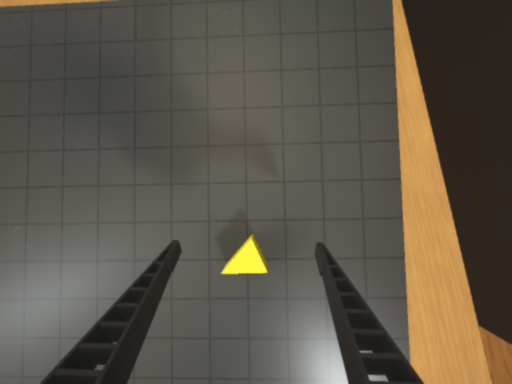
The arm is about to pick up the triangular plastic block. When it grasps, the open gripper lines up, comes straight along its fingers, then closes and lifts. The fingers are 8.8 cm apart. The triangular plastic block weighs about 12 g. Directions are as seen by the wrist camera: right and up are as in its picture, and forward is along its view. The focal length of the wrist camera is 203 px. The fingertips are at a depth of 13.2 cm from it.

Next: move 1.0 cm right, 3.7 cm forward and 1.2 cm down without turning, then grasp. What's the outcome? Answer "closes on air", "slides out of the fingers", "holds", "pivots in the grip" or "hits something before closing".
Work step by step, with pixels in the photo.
Open fingertips: (209, 247) and (314, 249)
Their height above the table: 2.1 cm
Way in: clear.
The fingers overlap it by 0.8 cm from their tips.
They meet a corner or a slope.
That's too steep for friction to hold.
Answer: slides out of the fingers
